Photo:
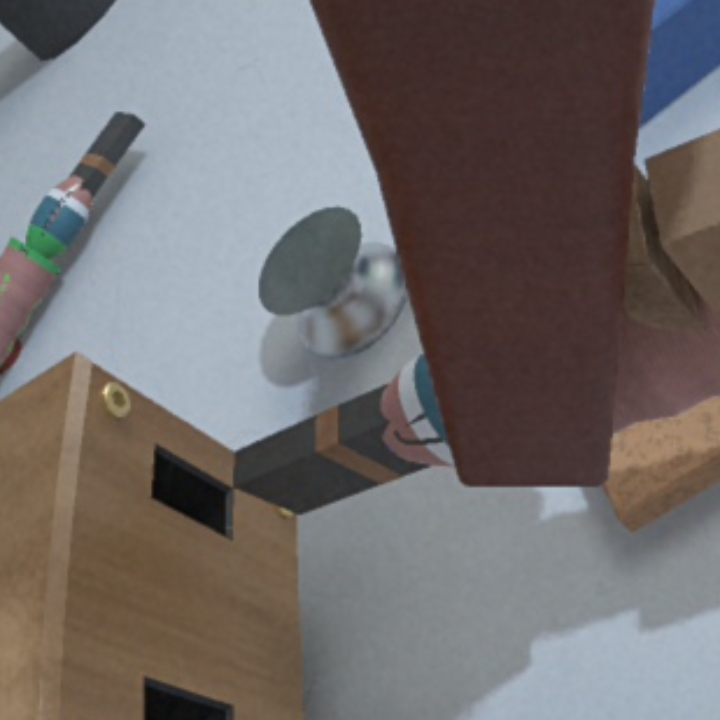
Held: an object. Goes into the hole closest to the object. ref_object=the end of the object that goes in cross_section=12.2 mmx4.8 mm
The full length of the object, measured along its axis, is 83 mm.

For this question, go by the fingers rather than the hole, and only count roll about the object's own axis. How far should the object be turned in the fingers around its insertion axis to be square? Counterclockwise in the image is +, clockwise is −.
-14°
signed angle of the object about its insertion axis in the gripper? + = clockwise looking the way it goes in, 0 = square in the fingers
-14°
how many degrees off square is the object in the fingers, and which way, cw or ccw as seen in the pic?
14° ccw
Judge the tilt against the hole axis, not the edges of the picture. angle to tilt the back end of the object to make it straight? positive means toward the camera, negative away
-6°
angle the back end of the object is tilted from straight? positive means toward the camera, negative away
+6°
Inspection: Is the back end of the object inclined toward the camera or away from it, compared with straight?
The back end is inclined 6° toward the camera.
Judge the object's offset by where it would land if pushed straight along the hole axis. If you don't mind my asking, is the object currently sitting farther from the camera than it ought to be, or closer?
farther
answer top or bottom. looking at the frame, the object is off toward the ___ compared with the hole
bottom
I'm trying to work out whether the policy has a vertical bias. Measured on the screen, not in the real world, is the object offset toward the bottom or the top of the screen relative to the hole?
Bottom
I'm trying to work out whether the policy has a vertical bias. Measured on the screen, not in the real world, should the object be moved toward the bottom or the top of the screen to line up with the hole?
Top
